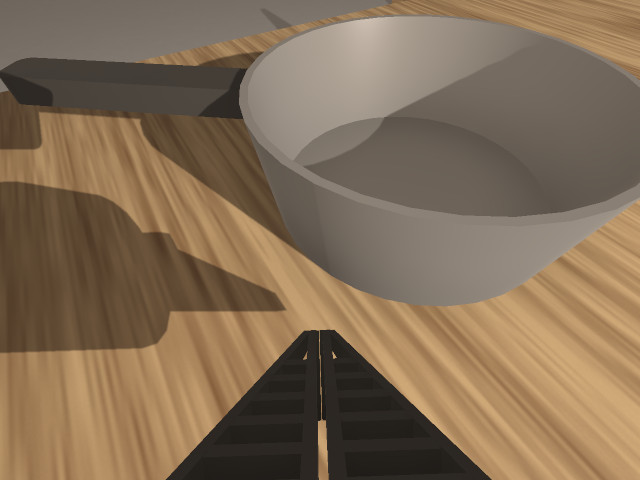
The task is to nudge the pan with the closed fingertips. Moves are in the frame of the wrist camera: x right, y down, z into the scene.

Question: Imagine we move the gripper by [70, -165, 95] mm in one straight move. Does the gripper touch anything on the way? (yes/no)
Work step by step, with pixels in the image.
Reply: Path of the gripper's tip: [319, 336] to [428, 34]
Height above the table: 15 mm to 48 mm
After 28 mm, a finger hits the pan at [357, 263].
Answer: yes

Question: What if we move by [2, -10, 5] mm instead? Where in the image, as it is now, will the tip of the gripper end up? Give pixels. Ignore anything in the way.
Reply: [324, 304]

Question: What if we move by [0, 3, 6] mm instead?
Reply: [319, 339]
